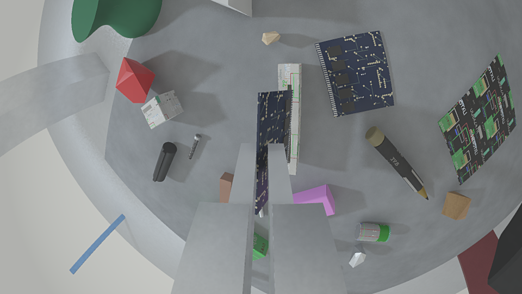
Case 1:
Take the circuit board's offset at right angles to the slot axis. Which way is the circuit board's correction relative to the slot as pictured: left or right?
Left
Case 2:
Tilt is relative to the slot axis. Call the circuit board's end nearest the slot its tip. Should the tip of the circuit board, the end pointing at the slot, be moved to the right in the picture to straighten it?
No
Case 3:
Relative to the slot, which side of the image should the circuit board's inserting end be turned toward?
Left
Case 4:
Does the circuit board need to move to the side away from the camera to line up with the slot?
No
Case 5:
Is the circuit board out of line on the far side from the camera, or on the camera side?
On the far side from the camera, 1.8 mm.
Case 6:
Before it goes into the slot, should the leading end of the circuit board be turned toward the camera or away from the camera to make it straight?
toward
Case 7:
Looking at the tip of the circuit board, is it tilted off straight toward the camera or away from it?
Away
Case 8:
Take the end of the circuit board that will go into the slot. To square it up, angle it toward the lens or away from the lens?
Toward the lens
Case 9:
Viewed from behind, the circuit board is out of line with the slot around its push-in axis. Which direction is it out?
Clockwise
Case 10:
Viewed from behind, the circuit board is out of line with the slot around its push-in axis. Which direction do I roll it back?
Counterclockwise
